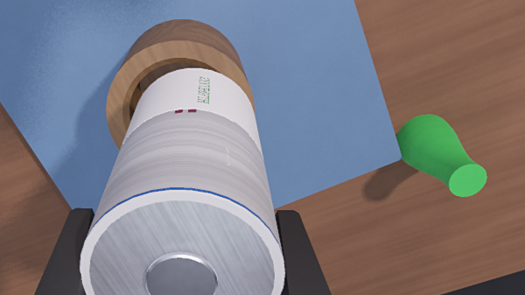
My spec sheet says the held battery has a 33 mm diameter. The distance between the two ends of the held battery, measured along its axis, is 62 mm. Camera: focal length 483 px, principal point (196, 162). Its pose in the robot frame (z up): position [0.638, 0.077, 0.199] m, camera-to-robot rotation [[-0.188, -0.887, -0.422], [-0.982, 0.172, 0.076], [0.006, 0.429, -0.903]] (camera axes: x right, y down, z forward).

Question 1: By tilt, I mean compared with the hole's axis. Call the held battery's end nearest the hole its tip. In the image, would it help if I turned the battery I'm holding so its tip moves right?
No

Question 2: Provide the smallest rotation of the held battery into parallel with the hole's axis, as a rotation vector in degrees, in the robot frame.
[2, 2, 0]

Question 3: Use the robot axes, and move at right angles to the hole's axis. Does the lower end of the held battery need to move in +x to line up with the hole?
no

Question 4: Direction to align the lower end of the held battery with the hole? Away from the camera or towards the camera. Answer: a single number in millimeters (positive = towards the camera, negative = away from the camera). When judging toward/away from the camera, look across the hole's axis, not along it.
-6.4

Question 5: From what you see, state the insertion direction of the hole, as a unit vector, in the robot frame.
[0.00, 0.00, -1.00]

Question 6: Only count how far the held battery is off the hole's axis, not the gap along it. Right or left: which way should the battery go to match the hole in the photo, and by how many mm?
Left, 4.2 mm

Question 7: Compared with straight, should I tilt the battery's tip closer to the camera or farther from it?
Farther from the camera.

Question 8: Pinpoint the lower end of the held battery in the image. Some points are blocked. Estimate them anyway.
(194, 126)

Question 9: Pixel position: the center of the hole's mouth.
(180, 115)

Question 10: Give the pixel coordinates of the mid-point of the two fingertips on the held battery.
(185, 215)

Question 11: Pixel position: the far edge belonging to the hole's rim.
(179, 162)

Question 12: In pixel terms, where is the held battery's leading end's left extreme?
(134, 123)

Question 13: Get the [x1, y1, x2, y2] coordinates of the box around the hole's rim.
[128, 64, 232, 162]

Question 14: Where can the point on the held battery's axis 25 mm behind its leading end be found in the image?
(190, 171)

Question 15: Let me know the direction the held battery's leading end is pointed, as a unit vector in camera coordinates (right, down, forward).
[0.03, -0.47, 0.88]

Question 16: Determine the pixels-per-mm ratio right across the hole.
3.1

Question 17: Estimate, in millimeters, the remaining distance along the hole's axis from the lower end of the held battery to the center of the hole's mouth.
26.2 mm

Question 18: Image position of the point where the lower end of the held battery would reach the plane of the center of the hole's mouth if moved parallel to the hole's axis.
(194, 97)

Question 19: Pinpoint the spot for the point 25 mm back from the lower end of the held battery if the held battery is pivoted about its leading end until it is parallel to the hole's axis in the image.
(194, 166)
